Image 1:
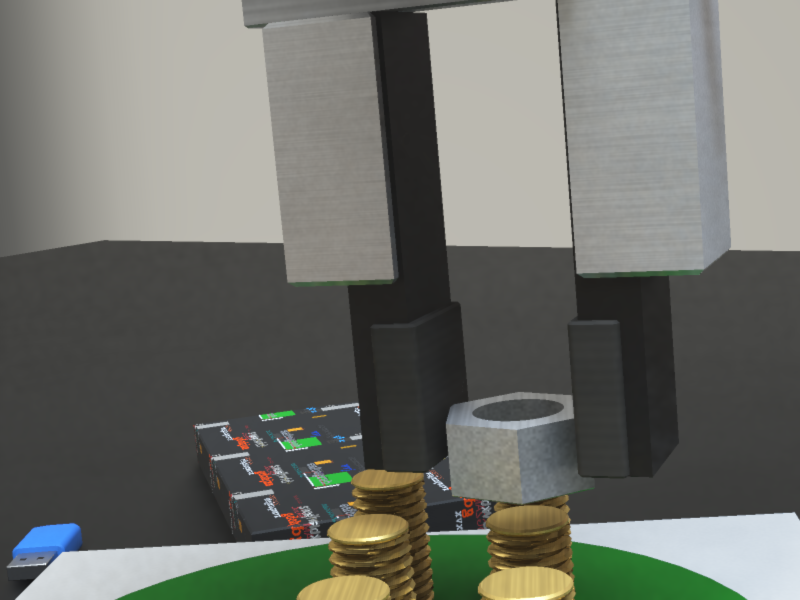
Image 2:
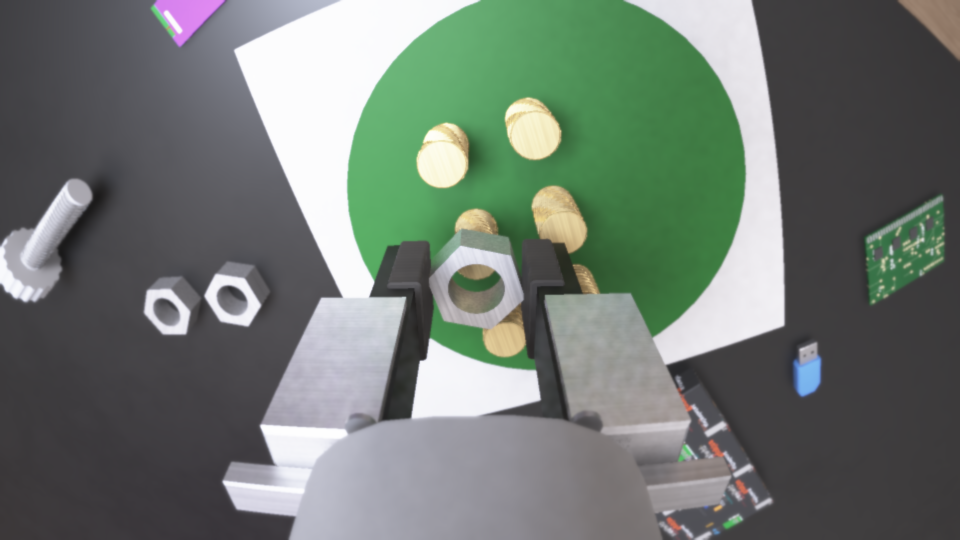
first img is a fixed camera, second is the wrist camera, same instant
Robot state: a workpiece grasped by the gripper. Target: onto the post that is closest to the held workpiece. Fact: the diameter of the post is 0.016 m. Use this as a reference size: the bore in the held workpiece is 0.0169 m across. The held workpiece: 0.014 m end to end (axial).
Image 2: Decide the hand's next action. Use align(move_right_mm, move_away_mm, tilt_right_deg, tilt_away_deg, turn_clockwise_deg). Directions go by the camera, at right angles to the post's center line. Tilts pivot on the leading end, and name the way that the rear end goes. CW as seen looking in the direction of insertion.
align(-0.2, 0.0, 0, 0, 0)
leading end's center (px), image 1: (523, 481)
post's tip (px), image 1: (527, 517)
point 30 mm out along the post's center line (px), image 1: (514, 359)
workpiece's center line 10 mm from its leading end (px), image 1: (519, 428)
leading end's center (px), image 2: (476, 268)
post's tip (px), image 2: (476, 259)
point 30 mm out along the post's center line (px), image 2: (475, 306)
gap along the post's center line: 7 mm
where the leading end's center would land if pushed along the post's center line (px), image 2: (476, 259)
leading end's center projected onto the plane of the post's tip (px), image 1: (526, 517)
